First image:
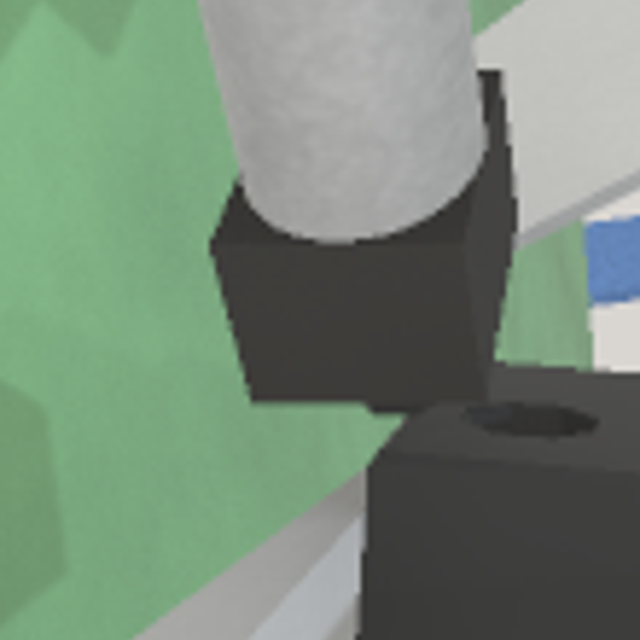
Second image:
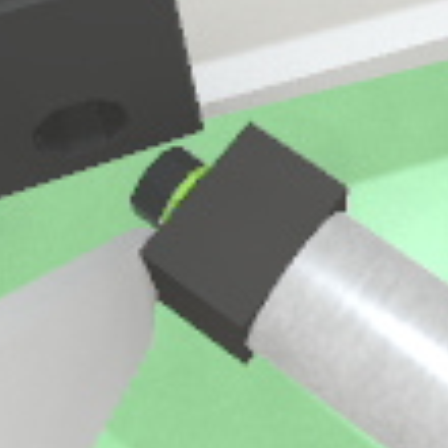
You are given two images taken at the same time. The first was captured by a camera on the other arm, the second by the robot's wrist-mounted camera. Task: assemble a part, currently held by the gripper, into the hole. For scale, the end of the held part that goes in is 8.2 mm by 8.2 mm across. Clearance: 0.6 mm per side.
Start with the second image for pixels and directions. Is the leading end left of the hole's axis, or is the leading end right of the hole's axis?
right
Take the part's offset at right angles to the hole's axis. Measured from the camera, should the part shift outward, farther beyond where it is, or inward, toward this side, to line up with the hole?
Inward
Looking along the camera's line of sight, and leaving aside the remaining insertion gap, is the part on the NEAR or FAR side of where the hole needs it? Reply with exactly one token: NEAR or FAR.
FAR
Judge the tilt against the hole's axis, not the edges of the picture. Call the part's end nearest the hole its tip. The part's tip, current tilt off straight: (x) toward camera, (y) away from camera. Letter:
x
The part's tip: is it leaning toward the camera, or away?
toward
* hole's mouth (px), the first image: (530, 419)
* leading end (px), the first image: (406, 373)
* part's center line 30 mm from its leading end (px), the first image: (340, 14)
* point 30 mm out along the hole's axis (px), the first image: (559, 14)
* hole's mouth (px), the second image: (81, 128)
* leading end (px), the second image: (154, 177)
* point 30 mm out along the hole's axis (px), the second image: (155, 396)
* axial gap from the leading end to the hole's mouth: 3.9 mm
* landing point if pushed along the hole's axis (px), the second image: (145, 149)
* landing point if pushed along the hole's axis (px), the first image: (402, 428)
